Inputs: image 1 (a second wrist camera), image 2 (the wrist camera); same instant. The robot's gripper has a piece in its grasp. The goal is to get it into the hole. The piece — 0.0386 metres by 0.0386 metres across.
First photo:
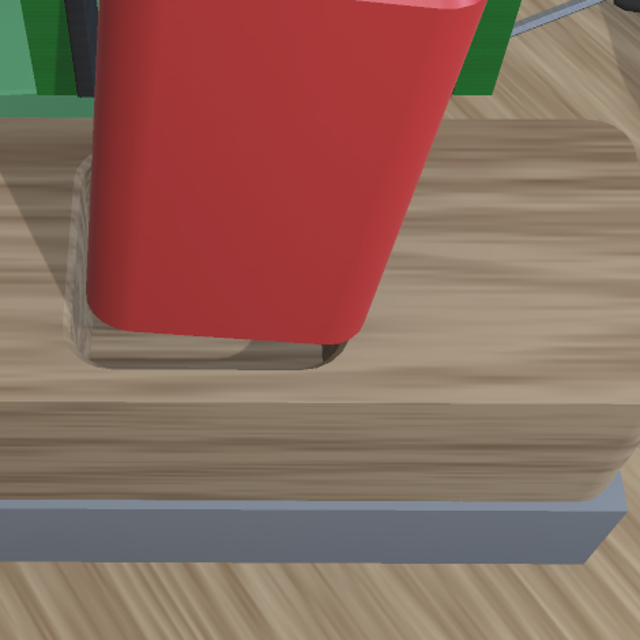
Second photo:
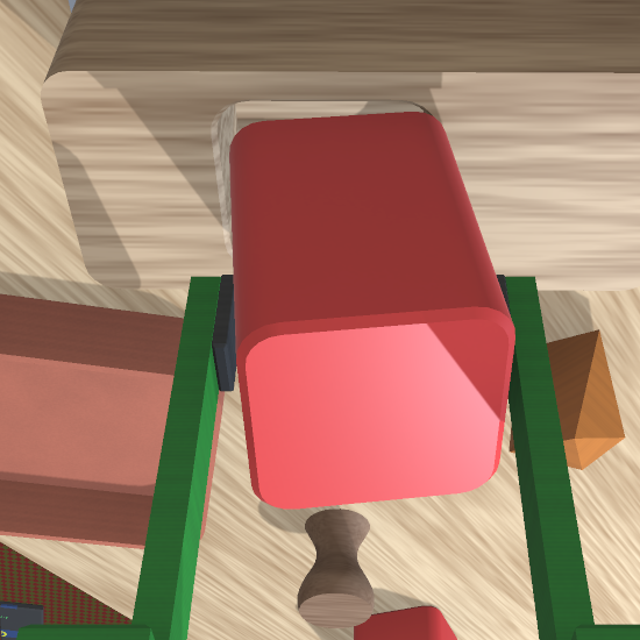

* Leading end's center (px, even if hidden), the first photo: (224, 236)
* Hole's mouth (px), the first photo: (207, 250)
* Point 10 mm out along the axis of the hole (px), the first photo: (207, 207)
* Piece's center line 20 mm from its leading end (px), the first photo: (245, 131)
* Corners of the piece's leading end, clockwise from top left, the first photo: (104, 138), (338, 158), (357, 345), (92, 327)
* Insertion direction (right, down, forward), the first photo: [0.00, 0.48, 0.88]
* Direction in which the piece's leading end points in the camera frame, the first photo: [-0.12, 0.55, 0.82]
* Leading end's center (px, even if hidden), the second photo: (339, 205)
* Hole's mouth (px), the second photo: (326, 192)
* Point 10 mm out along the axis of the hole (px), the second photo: (325, 226)
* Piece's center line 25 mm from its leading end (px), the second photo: (354, 289)
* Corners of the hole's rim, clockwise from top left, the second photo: (212, 103), (435, 104), (424, 268), (232, 267)
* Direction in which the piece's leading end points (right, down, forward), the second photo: [-0.12, -0.66, 0.74]
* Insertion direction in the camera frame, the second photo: [0.00, -0.73, 0.69]
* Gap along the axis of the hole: 3.6 mm
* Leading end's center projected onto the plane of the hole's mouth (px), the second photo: (340, 193)
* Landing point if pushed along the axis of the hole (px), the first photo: (224, 251)

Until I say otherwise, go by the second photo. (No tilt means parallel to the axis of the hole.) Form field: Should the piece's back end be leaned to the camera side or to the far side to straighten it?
The back end should be leaned 6° to the far side.

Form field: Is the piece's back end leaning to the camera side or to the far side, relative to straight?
The back end leans 6° to the camera side.

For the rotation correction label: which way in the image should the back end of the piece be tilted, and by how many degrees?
Left, 6°

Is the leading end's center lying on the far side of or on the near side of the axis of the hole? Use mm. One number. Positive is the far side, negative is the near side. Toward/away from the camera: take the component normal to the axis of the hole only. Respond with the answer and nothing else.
0.1

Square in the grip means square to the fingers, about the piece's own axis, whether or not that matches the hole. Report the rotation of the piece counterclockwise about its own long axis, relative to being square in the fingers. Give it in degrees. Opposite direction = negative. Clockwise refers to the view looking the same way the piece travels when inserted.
0
